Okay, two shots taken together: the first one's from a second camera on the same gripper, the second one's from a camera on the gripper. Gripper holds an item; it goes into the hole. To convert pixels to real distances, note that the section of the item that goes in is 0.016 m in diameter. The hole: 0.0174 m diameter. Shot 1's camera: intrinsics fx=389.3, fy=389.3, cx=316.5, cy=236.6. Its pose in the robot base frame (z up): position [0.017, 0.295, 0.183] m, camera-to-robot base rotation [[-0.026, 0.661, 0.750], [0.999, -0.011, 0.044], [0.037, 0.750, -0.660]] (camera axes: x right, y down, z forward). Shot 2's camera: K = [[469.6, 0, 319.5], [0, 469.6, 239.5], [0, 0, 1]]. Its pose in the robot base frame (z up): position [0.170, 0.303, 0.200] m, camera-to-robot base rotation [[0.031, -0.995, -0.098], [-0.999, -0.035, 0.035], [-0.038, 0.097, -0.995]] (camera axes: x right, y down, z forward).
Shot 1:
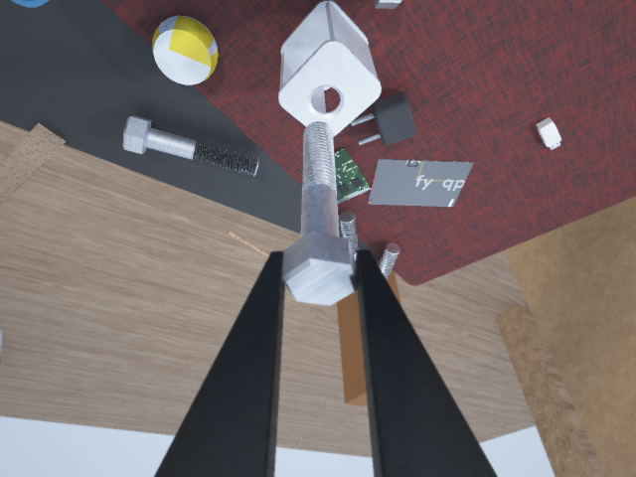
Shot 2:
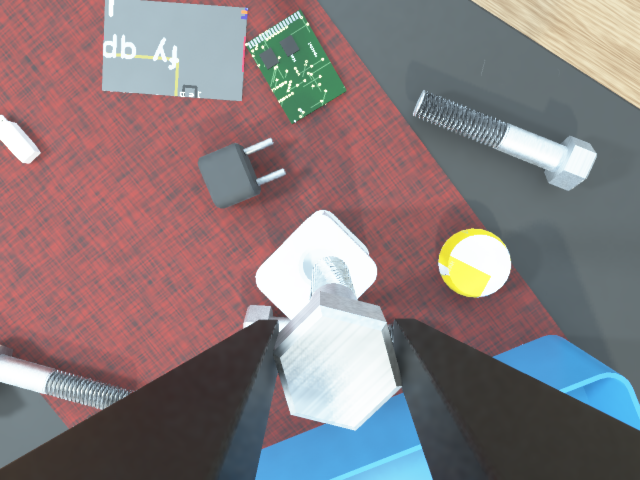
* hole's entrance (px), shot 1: (325, 102)
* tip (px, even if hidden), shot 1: (318, 133)
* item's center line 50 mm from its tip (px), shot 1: (319, 194)
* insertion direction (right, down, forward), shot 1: [-0.04, -0.75, 0.66]
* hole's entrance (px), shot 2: (320, 266)
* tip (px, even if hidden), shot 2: (330, 273)
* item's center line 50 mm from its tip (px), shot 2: (333, 306)
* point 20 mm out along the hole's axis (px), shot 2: (318, 273)
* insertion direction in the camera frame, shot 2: [0.04, -0.10, 0.99]
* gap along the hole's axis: 29.2 mm
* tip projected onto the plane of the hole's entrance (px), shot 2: (331, 263)
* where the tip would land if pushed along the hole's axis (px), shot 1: (316, 104)
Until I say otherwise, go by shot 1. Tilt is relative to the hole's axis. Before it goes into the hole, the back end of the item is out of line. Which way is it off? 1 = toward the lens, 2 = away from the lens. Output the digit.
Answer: 1
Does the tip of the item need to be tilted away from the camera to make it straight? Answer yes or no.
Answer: no
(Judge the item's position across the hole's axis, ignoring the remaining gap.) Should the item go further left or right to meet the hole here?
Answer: right
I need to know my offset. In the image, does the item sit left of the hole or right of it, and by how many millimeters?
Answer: Left of it, 5.7 mm
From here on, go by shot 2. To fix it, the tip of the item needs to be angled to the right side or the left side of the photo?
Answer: It needs to be angled to the right side.
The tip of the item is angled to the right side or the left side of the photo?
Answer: It is angled to the left side.
